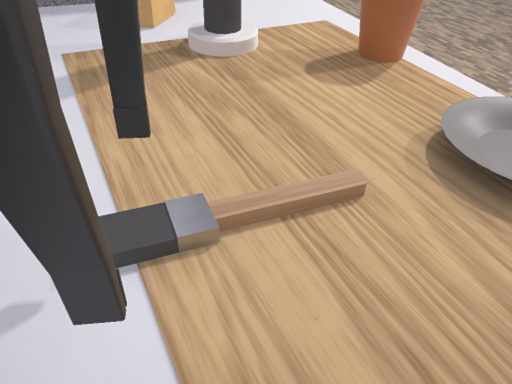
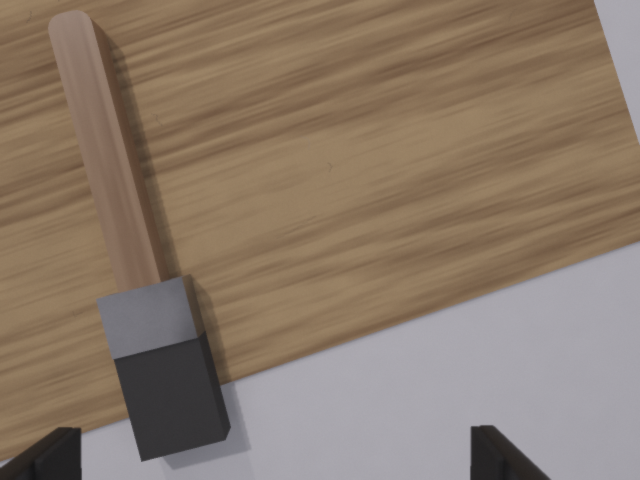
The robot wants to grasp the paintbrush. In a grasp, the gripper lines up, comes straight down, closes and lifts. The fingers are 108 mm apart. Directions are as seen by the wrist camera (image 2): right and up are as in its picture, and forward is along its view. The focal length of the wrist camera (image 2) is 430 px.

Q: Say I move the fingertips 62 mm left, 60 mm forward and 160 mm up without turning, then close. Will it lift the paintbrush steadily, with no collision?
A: No.
